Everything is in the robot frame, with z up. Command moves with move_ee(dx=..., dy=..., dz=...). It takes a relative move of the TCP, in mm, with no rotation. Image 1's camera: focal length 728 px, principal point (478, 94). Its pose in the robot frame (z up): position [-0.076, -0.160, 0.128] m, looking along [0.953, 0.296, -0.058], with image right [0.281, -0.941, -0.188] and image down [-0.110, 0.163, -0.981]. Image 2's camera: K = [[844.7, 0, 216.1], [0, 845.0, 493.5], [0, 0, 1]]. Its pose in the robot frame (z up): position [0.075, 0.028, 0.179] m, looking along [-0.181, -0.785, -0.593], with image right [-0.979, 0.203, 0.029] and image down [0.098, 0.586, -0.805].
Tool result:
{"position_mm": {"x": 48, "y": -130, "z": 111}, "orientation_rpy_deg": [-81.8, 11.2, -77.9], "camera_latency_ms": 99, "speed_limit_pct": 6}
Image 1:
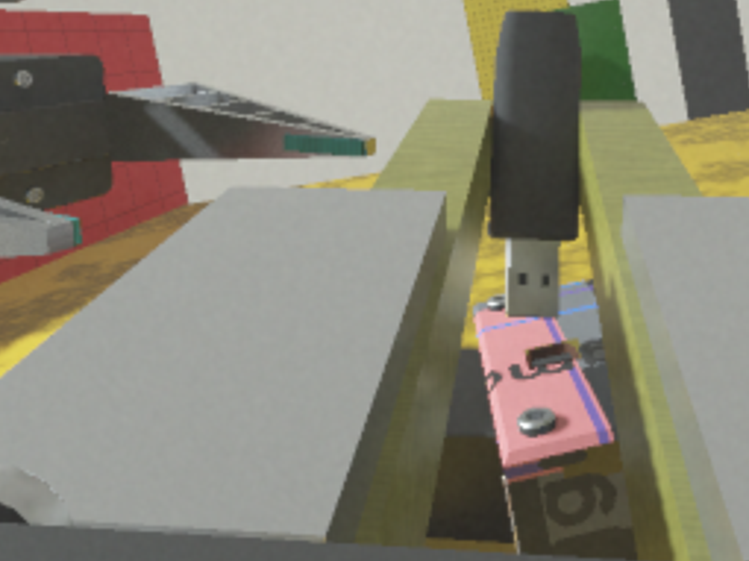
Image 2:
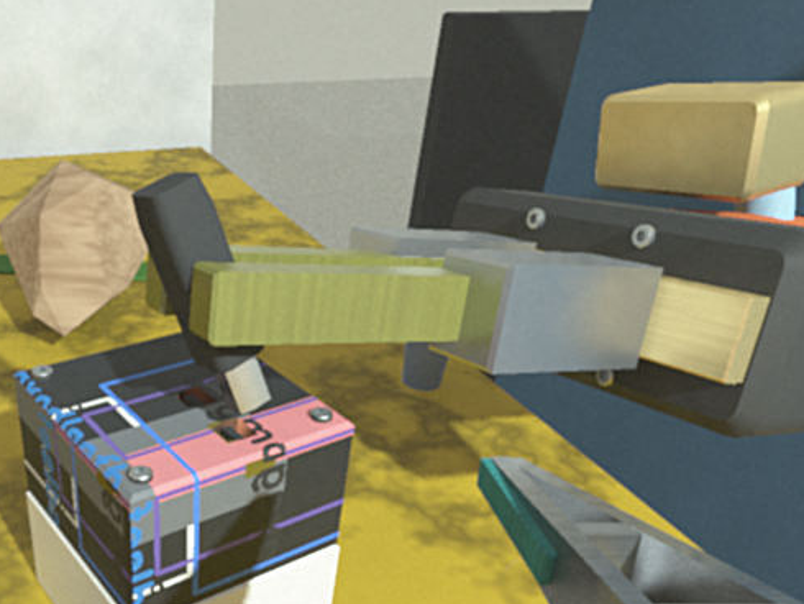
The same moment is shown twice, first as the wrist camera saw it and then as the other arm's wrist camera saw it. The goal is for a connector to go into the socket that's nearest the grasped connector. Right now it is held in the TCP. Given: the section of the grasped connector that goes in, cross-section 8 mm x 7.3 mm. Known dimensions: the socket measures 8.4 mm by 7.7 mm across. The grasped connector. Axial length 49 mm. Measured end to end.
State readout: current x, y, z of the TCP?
{"x": 48, "y": -130, "z": 111}

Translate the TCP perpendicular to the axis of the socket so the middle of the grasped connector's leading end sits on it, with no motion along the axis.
move_ee(dx=2, dy=-2, dz=0)
